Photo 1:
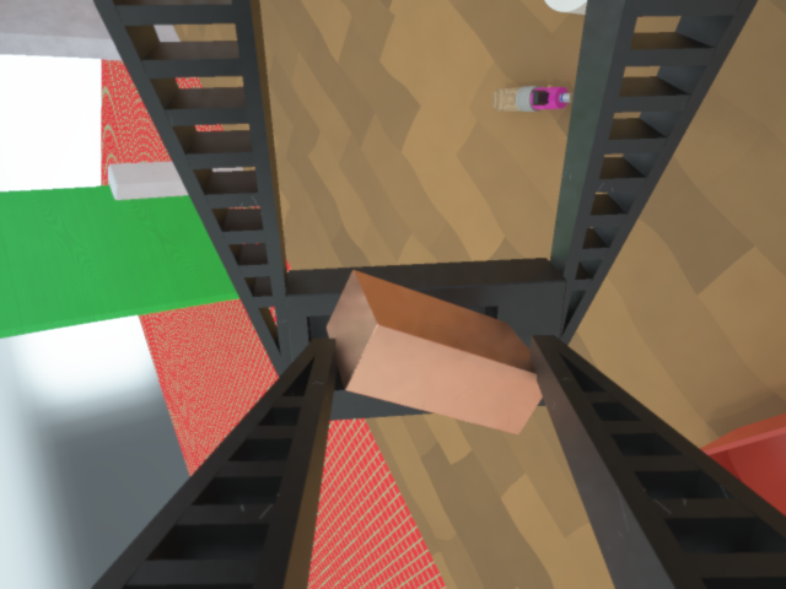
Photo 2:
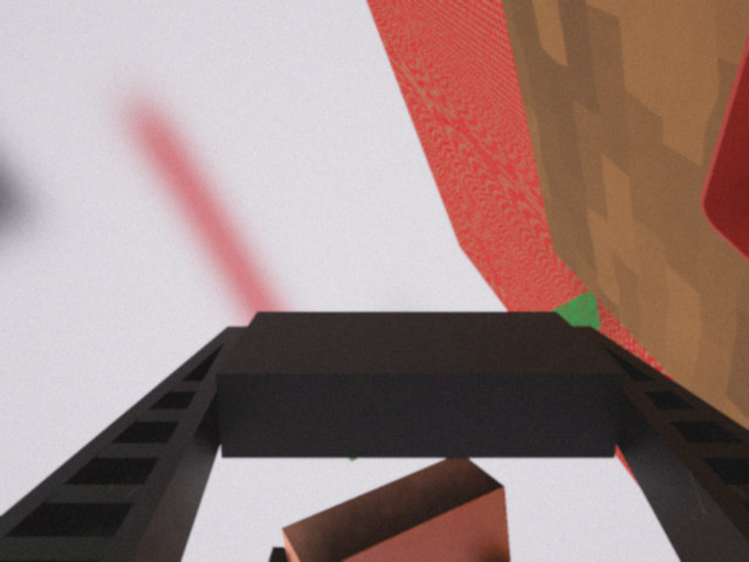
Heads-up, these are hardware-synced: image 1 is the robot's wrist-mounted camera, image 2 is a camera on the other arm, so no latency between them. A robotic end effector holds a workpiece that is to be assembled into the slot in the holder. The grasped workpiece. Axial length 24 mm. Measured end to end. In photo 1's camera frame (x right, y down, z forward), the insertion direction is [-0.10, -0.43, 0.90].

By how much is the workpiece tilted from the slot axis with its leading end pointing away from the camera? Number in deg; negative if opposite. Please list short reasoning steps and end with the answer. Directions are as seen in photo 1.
Leading end at (419, 324)
20 mm back along its center line: (447, 372)
If it were straight, that would be at (434, 371)
The difference has a component of 5.8 px further from the camera
At about 4.32 px/mm, that's 5.8 / 4.32 = 1.3 mm
Its back end leans asin(1.3 / 20) = 4° that way, so its leading end points nearer to the camera
=> -4
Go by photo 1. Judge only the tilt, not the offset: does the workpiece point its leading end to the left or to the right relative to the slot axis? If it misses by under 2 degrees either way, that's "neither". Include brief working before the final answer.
Leading end at (419, 324)
20 mm back along its center line: (447, 372)
If it were straight, that would be at (434, 371)
The difference has a component of 12.5 px to the right
At about 5.12 px/mm, that's 12.5 / 5.12 = 2.4 mm
Its back end leans asin(2.4 / 20) = 7° that way, so its leading end points to the left
=> left
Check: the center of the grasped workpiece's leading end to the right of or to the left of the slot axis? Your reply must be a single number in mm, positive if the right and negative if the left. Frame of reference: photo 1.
+5.2
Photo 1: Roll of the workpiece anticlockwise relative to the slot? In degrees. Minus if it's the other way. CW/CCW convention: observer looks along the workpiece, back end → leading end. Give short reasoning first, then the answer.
Across its leading end, its midline runs from (406, 351) to (433, 297)
Matched to the slot, that would run from (419, 352) to (420, 296)
So it's rolled about 26° clockwise
=> -26
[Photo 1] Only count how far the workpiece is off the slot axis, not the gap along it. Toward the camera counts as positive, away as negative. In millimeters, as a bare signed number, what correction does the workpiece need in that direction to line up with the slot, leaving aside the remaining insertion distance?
-12.1
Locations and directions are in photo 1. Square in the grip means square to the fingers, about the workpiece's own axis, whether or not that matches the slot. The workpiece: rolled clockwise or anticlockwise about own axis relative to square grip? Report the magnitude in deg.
27 degrees clockwise
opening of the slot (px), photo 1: (403, 349)
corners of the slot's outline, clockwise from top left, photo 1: (306, 316), (498, 305), (493, 380), (312, 392)
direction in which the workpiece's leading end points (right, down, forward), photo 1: [-0.23, -0.45, 0.86]
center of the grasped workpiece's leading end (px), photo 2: (394, 506)
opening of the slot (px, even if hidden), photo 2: (381, 416)
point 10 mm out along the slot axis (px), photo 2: (381, 460)
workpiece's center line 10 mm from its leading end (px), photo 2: (400, 550)
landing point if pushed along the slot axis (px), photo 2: (395, 448)
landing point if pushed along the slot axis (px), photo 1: (412, 302)
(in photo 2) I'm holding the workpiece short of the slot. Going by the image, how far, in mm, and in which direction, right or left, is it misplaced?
2.7 mm, right
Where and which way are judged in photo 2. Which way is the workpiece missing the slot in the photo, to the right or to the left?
It's missing it to the right.
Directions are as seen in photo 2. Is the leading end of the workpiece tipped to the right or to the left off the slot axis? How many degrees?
8 degrees left
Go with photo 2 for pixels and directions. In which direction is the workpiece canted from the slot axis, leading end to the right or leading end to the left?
left
